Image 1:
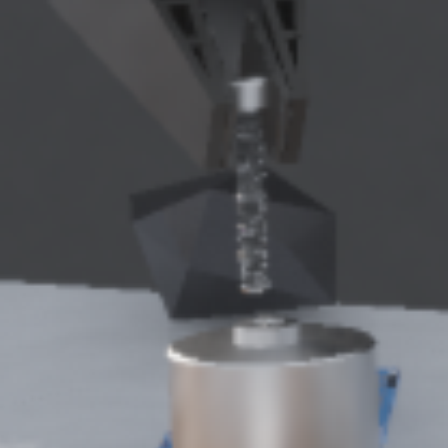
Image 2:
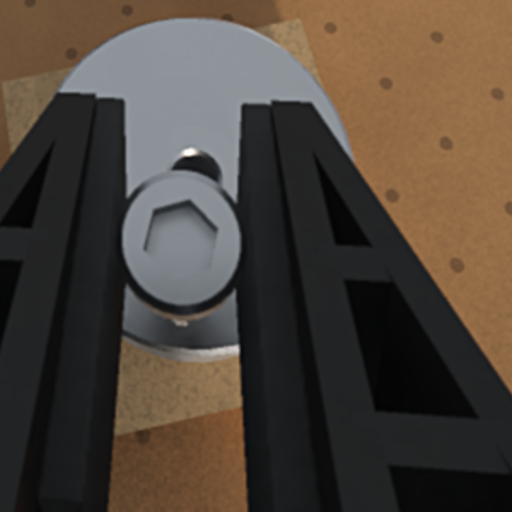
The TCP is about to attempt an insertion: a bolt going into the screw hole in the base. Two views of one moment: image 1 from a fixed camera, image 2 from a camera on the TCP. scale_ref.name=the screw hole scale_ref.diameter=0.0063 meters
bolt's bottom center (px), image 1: [254, 288]
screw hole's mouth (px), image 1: [266, 323]
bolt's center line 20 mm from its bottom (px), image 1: [250, 192]
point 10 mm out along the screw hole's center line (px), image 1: [264, 274]
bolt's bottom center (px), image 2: [180, 296]
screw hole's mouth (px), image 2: [194, 178]
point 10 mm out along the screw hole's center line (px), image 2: [195, 160]
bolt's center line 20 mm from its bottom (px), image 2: [180, 276]
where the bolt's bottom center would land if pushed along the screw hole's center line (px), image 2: [180, 299]
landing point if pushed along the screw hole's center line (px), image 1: [255, 311]
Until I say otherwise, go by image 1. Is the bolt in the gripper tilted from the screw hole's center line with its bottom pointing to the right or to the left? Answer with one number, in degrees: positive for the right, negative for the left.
0
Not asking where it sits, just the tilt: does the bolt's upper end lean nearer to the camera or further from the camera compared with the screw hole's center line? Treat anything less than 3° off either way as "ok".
ok
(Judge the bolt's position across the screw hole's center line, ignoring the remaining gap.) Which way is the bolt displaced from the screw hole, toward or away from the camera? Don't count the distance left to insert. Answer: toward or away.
away
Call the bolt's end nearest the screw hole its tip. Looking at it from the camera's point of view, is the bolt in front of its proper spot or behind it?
behind
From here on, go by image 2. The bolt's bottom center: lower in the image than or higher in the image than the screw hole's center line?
lower
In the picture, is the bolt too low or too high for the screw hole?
It's too low in the picture.
